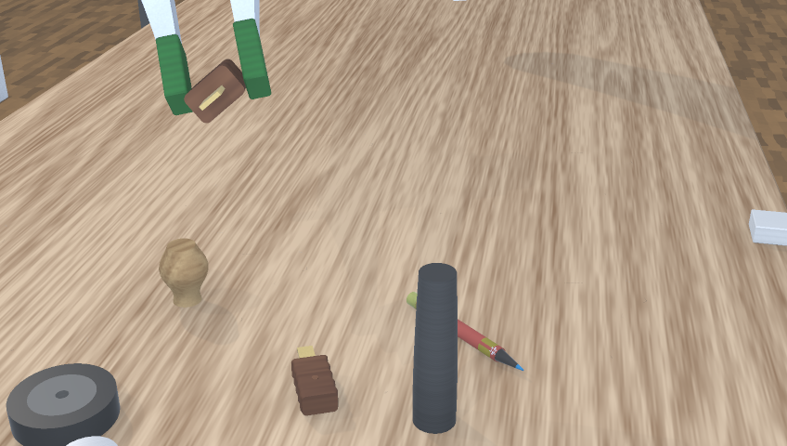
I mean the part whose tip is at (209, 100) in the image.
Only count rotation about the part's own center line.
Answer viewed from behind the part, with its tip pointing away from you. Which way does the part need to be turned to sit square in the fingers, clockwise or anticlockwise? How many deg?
anticlockwise, 28°
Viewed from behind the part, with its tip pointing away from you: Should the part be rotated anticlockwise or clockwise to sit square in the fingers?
anticlockwise
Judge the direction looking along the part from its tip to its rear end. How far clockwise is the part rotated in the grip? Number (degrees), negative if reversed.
-28
